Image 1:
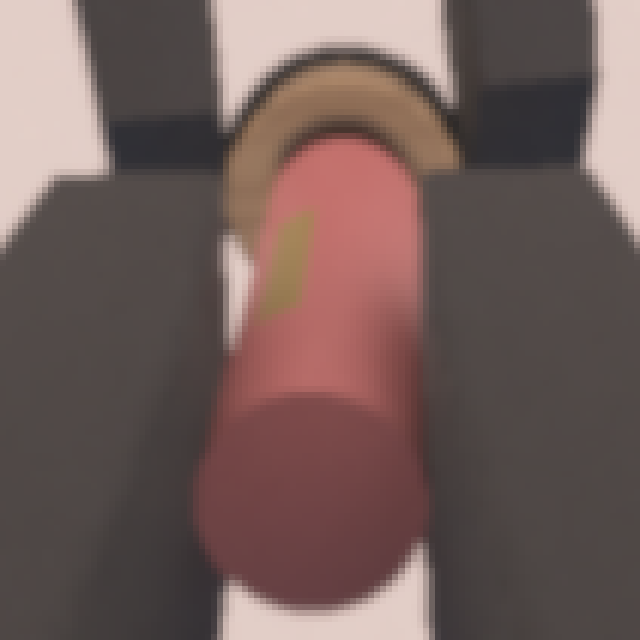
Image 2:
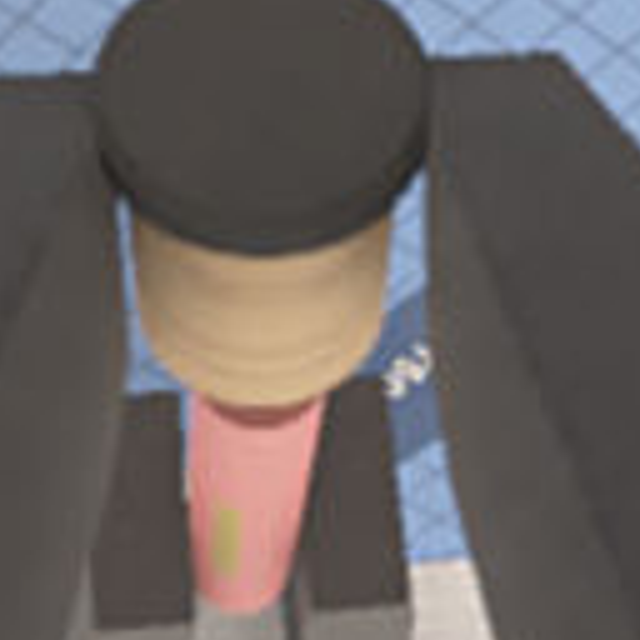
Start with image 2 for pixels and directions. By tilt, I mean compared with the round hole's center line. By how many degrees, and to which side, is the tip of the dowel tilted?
2° to the right
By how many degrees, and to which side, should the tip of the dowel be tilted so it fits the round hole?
2° to the left
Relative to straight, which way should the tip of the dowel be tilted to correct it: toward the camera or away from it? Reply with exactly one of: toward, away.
away
